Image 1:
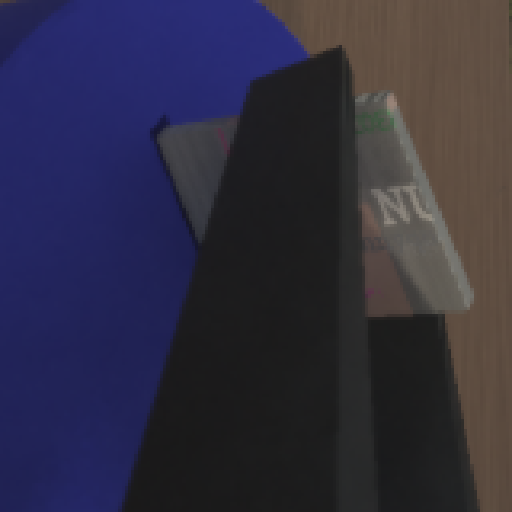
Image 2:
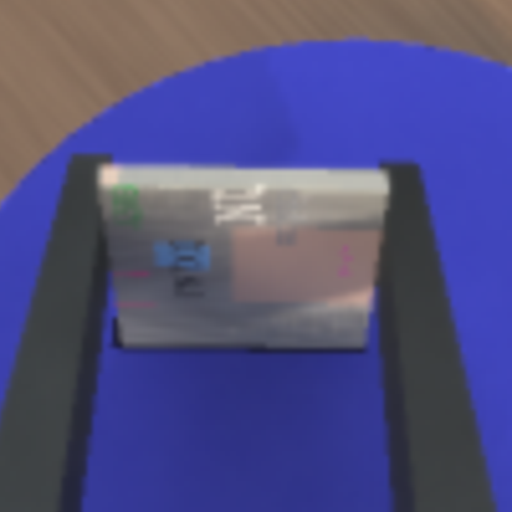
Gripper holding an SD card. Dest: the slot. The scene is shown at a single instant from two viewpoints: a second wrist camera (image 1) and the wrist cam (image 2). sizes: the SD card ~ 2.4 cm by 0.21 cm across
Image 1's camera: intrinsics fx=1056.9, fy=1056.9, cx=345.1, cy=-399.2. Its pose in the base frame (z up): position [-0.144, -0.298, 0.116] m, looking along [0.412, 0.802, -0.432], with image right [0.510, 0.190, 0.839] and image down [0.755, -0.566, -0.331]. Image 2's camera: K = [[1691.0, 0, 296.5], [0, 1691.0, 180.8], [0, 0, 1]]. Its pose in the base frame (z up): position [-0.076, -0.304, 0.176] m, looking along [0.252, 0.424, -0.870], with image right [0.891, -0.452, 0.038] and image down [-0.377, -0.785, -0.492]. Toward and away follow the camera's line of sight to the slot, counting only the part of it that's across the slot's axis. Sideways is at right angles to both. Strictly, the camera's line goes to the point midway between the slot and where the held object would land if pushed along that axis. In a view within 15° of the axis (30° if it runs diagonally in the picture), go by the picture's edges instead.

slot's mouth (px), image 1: (196, 220)
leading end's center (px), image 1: (197, 225)
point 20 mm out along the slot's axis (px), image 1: (335, 206)
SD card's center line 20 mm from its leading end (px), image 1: (336, 209)
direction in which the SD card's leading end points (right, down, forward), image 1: [-0.84, 0.34, 0.43]
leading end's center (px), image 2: (243, 337)
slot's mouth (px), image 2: (239, 335)
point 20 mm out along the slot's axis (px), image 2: (241, 243)
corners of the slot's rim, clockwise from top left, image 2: (113, 317), (366, 322), (367, 354), (110, 349)
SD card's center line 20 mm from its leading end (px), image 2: (243, 244)
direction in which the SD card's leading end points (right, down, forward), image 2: [-0.03, 0.50, 0.87]
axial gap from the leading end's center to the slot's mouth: 0 mm
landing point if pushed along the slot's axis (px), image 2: (243, 338)
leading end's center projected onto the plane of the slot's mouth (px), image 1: (196, 225)

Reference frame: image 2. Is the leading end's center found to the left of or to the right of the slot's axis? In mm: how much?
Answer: 0 mm

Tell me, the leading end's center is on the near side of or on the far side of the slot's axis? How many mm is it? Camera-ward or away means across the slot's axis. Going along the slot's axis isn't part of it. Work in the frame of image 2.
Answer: 0 mm

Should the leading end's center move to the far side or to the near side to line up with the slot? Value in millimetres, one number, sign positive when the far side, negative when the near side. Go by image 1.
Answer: 0
